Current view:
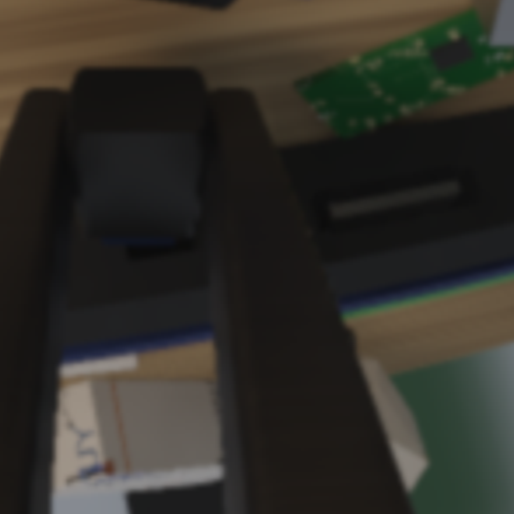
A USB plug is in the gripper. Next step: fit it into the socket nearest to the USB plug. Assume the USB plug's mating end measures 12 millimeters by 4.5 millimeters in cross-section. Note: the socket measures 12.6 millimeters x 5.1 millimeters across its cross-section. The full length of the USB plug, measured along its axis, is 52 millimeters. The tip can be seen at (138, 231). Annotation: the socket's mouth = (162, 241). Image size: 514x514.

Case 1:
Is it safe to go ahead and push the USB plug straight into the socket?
Not yet. Swing the USB plug's tail end 2° away from the viewer, pivoting on its tip. Turn it 10° anticlockwise, as seen from its tail end. Shift the USB plug 4.1 mm to the right and 0.8 mm toward the viewer. Then push it straight in.

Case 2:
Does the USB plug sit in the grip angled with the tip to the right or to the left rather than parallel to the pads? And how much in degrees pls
0°

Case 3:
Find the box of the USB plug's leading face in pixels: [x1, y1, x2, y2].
[102, 219, 174, 244]

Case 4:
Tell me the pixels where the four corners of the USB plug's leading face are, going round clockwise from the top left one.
(102, 219), (174, 219), (174, 244), (102, 244)

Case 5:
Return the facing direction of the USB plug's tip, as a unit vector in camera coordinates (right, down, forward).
[0.00, 0.47, 0.88]

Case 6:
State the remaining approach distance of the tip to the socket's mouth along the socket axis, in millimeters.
1.7 mm

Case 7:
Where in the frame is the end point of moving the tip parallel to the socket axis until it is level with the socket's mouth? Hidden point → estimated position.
(138, 235)

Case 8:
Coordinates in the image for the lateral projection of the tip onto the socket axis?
(163, 237)
